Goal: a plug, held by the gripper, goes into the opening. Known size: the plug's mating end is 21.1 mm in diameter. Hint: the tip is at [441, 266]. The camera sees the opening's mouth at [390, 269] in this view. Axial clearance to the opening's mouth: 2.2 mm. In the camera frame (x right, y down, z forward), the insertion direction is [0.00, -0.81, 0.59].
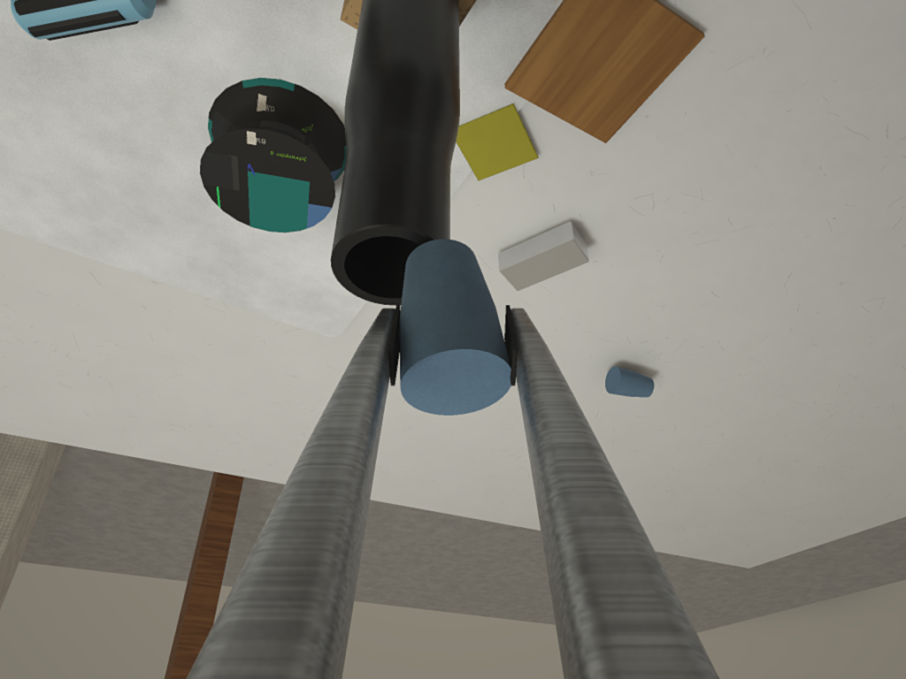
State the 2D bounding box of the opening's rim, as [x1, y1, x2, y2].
[344, 236, 436, 298]

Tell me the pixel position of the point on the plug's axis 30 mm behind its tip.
[455, 370]

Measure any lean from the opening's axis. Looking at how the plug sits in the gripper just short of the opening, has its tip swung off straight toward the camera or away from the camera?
Its tip has swung 4° away from the camera.

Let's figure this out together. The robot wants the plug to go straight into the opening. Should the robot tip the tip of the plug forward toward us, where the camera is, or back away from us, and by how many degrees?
Forward toward us, 4 degrees.

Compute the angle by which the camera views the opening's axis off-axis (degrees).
48 deg

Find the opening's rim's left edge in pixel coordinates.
[344, 266]

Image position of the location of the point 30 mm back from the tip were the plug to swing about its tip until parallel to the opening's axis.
[439, 375]

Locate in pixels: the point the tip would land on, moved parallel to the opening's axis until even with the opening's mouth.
[441, 259]

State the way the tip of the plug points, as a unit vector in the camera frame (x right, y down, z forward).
[-0.10, -0.77, 0.63]

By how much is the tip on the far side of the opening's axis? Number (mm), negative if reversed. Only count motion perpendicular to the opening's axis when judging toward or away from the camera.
-4.4
